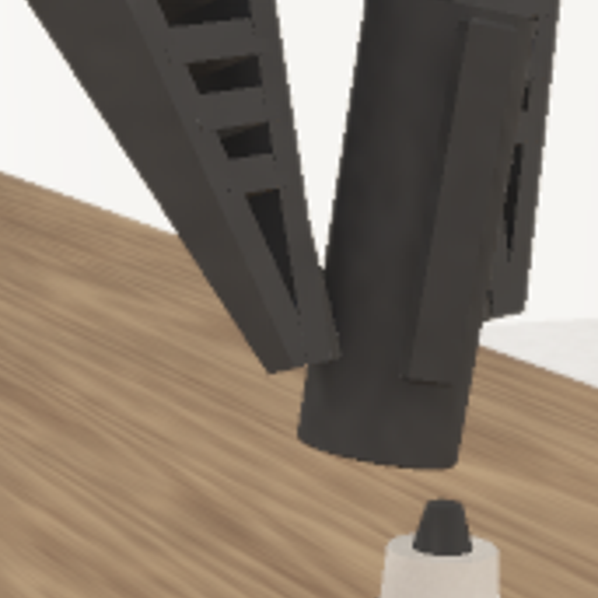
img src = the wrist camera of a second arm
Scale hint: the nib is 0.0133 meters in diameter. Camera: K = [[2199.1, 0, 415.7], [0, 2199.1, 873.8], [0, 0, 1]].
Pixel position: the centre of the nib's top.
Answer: [444, 503]
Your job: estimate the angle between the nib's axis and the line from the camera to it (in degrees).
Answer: 75
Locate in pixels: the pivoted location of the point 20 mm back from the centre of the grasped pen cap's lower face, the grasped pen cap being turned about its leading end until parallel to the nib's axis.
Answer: [384, 250]
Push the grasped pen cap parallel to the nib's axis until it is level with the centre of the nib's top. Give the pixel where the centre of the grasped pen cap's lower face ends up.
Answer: [373, 525]
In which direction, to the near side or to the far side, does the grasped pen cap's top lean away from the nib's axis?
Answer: far side
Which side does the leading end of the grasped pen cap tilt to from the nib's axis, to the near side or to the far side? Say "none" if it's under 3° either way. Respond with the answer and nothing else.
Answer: near side
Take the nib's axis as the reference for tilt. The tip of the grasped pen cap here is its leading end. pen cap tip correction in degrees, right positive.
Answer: 7
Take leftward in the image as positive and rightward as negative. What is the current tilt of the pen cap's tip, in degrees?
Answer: 7°
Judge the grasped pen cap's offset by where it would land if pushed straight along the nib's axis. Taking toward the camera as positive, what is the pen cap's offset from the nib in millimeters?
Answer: 9.8 mm
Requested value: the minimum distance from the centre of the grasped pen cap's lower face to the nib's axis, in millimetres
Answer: 12.2
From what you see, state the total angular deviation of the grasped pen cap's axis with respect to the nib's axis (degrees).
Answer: 9
